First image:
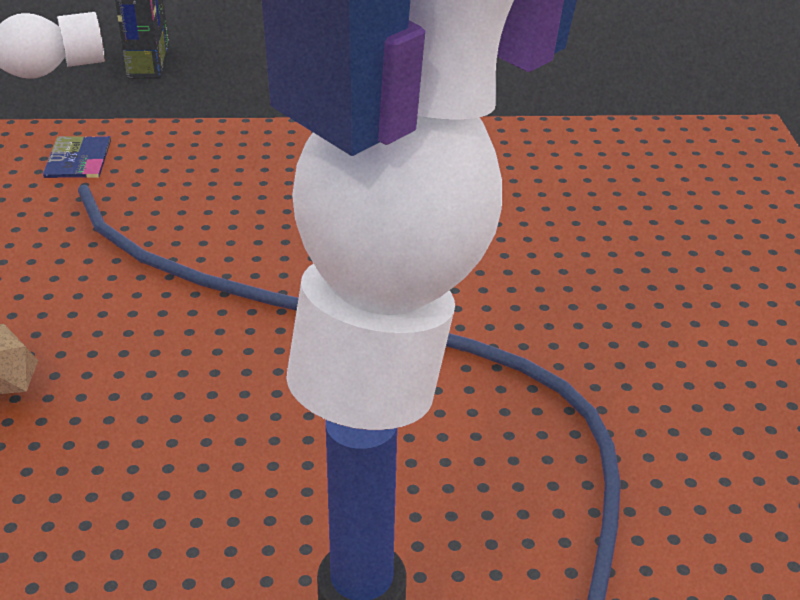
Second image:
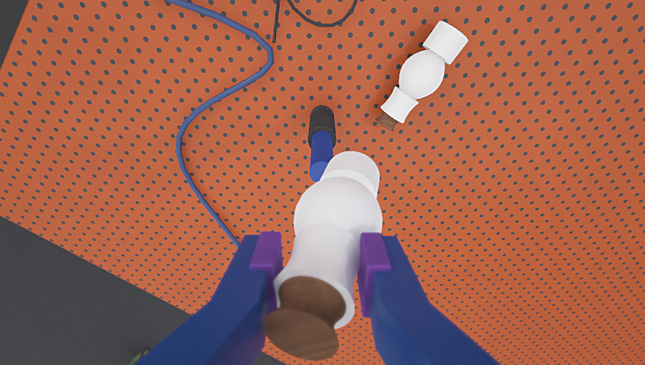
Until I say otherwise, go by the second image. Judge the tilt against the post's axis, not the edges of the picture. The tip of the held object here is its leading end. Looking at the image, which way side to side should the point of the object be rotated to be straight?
Left

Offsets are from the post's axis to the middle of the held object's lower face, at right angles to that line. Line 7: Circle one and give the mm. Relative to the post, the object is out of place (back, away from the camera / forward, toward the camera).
Forward, toward the camera, 12.1 mm

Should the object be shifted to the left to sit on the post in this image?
Yes

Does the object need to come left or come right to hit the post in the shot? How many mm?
Left, 15.1 mm
